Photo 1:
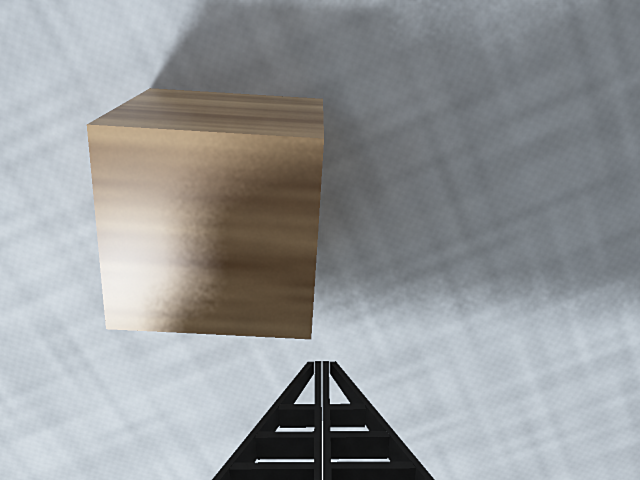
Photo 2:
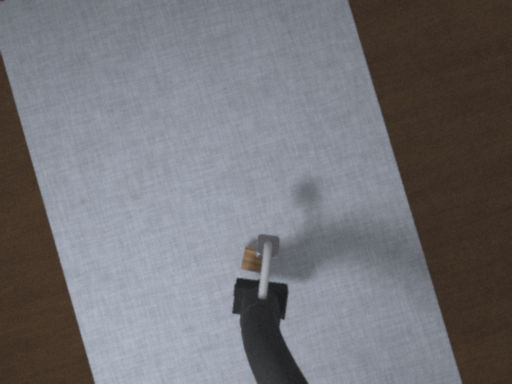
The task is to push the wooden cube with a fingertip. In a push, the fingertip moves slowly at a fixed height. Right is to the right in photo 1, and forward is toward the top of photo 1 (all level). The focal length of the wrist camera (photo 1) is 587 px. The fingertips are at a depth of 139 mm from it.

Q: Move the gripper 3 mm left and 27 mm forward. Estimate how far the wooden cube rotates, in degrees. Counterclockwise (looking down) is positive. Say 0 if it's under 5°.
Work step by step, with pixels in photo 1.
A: The push goes from [321, 367] to [306, 265].
In photo 1, it goes mostly up.
The center of mass is at [224, 203]. Projected to the push's height, it's at [219, 212].
The push's line passes right of the center of mass.
Pushing up, right of the center of mass, turns it counterclockwise.
Answer: 14

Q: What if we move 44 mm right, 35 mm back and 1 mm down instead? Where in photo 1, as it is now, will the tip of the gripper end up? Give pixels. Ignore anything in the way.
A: [490, 477]
